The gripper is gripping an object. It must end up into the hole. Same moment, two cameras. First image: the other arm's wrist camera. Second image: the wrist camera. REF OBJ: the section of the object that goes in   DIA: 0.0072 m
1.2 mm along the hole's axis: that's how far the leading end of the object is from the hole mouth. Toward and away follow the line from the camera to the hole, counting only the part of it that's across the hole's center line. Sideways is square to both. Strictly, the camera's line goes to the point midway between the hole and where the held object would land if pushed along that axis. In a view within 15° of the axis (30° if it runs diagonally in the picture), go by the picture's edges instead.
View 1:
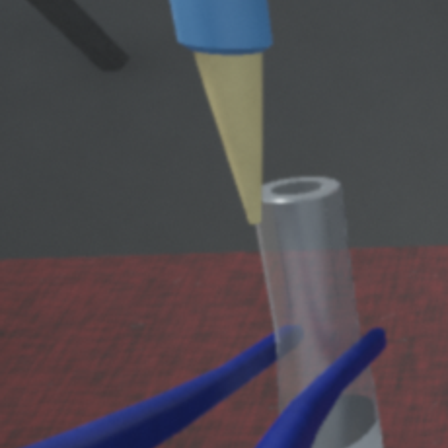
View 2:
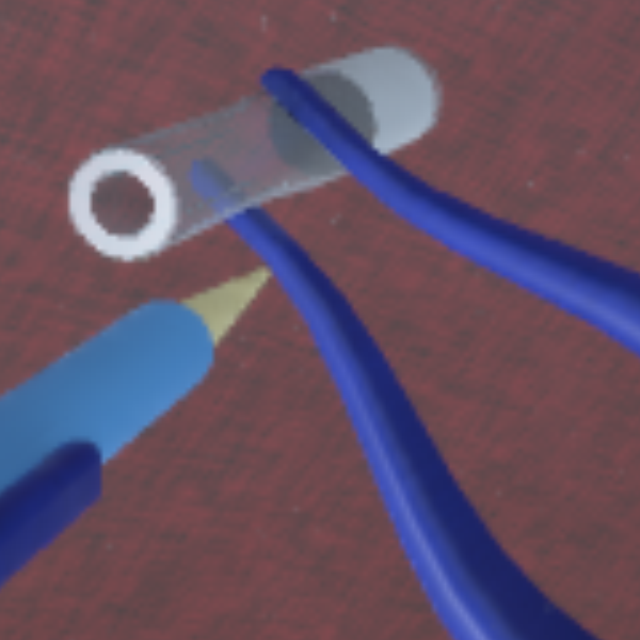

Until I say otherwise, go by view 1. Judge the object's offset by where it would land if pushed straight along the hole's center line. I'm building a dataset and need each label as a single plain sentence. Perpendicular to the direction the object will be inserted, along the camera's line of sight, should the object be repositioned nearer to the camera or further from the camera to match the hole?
It should be repositioned further from the camera.

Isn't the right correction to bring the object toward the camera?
No

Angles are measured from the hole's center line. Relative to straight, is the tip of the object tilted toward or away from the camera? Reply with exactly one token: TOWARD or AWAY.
AWAY

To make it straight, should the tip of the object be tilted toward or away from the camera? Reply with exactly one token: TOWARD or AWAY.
TOWARD

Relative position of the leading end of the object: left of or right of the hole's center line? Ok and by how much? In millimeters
6.3 mm left

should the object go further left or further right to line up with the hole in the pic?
further right

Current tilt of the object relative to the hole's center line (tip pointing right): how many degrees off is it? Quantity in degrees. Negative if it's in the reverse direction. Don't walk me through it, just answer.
-1
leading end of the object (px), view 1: (255,221)
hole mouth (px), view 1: (297,187)
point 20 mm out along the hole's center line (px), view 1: (280,77)
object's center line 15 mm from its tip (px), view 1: (240,124)
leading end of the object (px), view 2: (263,274)
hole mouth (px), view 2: (121,204)
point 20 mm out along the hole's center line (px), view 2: (9,249)
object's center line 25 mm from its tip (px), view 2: (170,343)
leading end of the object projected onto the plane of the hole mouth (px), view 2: (268,271)
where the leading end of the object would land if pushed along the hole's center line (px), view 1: (256,229)
